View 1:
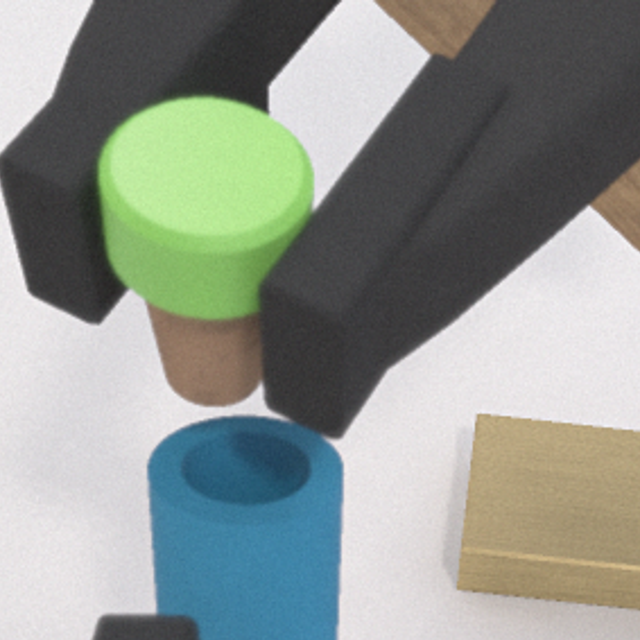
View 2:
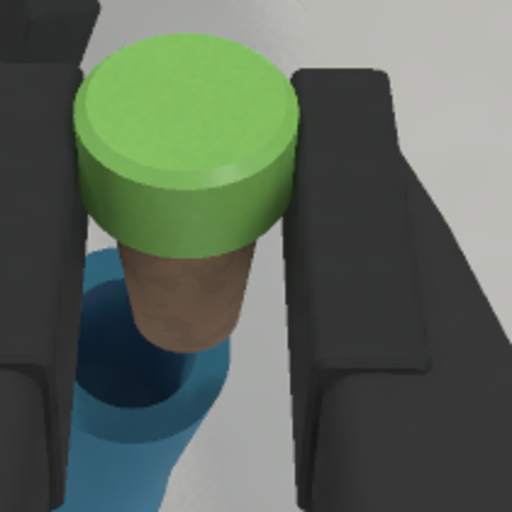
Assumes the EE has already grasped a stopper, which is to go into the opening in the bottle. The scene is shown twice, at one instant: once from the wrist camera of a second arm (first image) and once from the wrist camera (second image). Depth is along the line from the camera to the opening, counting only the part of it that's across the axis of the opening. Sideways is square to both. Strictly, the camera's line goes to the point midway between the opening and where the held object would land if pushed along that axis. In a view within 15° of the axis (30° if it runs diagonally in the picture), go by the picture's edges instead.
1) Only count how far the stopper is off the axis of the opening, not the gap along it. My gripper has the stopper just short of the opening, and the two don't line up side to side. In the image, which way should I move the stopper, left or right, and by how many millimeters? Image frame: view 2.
Left, 3.6 mm
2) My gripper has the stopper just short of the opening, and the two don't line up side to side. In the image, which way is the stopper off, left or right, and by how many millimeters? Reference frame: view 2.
Right, 3.6 mm
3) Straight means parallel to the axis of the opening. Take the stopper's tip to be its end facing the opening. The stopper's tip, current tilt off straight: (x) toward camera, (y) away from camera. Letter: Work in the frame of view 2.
x
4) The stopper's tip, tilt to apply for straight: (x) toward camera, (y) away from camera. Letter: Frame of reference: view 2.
y
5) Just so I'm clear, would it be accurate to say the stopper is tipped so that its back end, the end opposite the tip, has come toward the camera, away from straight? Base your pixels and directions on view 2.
No
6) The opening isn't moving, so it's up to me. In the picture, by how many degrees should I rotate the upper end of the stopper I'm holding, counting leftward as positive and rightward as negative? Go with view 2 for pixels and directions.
-16°
